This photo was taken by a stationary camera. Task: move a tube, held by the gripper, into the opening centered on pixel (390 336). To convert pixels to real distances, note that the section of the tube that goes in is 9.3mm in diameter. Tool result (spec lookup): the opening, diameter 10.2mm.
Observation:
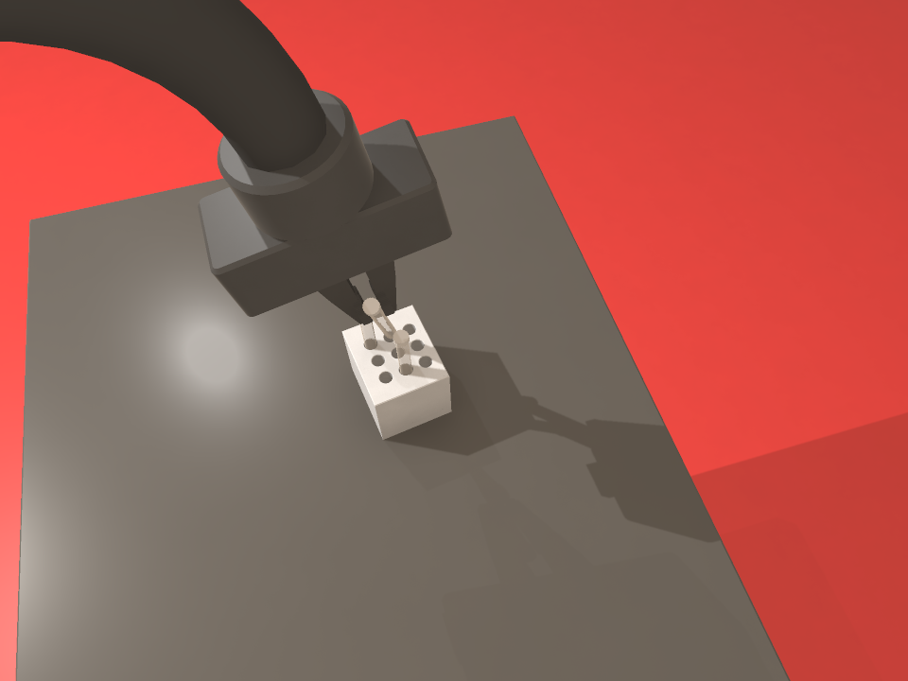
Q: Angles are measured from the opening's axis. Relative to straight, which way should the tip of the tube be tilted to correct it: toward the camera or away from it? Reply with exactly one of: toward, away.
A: toward
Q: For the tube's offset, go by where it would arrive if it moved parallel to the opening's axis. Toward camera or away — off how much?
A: 6 mm toward the camera.
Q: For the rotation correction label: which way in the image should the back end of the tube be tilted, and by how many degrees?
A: Right, 7°
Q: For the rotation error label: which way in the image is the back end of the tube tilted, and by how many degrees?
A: Left, 7°
